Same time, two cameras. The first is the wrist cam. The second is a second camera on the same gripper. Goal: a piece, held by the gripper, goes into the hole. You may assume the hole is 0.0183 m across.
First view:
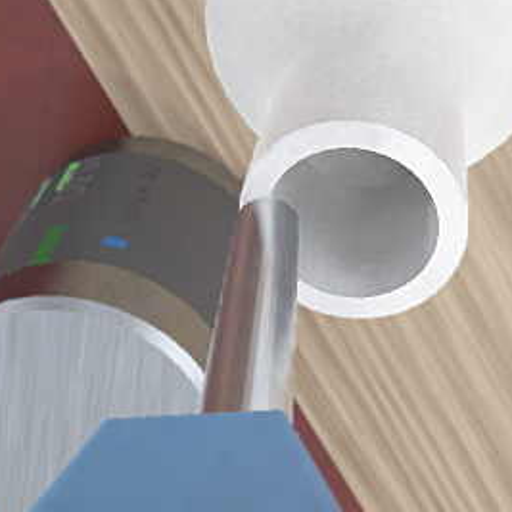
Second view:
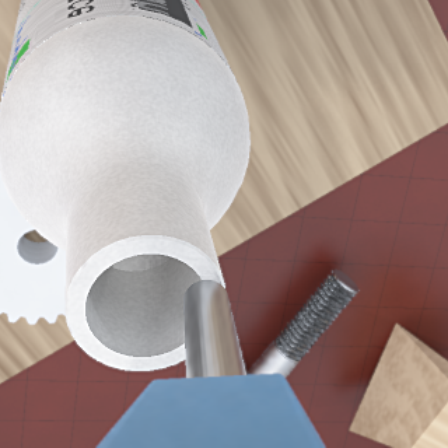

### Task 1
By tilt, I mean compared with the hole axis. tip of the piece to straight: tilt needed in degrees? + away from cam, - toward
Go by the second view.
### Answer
-5°
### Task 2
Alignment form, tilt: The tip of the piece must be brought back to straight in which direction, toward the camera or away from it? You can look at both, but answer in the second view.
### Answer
The tip must be brought back 5° toward the camera.
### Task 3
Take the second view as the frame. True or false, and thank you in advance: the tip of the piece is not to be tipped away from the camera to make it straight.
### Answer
True
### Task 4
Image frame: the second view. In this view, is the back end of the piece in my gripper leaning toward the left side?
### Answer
Yes
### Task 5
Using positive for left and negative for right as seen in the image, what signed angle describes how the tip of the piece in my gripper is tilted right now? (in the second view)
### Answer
-3°
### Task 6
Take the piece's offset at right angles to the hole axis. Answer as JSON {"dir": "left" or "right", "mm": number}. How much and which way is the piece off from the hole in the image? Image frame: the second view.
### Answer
{"dir": "right", "mm": 8.8}
